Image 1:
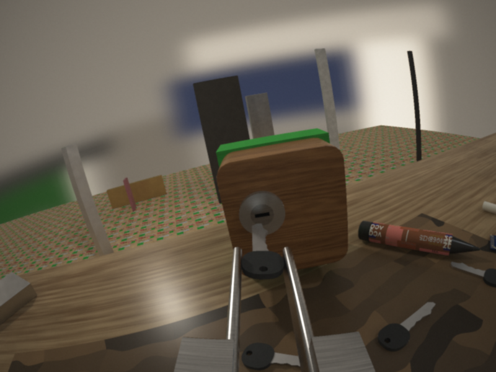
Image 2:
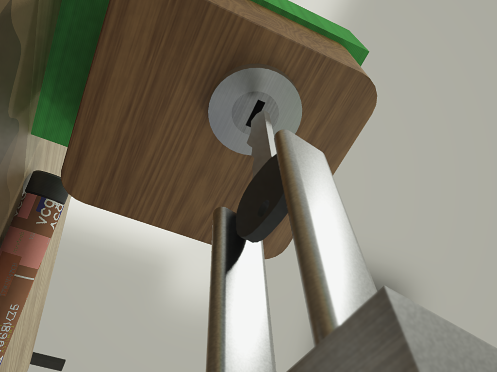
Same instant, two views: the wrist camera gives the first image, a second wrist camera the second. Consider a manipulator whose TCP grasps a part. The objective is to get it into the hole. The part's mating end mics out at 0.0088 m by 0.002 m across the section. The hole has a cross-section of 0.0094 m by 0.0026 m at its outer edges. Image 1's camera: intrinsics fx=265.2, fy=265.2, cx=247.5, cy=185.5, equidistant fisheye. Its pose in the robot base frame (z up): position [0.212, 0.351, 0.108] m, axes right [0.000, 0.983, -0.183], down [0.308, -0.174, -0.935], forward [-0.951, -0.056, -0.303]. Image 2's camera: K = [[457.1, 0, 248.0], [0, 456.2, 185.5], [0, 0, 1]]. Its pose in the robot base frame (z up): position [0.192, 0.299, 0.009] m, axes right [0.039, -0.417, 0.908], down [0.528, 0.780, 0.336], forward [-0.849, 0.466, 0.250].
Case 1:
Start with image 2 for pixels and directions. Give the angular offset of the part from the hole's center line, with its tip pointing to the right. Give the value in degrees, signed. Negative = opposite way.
0.0
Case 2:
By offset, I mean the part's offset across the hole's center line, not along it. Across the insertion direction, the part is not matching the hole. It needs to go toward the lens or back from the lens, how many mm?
Back from the lens, 2.8 mm.
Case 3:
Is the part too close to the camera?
Yes.
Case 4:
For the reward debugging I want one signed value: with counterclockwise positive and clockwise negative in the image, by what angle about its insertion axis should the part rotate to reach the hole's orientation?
10.5°
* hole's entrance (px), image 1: (262, 215)
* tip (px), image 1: (259, 225)
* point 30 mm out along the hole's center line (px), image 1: (265, 238)
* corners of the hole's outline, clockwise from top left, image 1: (254, 214), (269, 211), (269, 215), (255, 218)
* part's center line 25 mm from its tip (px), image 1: (261, 246)
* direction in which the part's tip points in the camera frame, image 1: [0.00, -0.31, 0.95]
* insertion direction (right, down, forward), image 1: [0.00, -0.31, 0.95]
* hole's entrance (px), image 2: (255, 113)
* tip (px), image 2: (256, 119)
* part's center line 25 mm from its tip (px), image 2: (262, 160)
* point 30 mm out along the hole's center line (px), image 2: (261, 160)
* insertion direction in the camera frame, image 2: [-0.04, -0.53, 0.85]
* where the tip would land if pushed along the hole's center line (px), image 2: (254, 105)
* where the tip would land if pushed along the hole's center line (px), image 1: (258, 217)
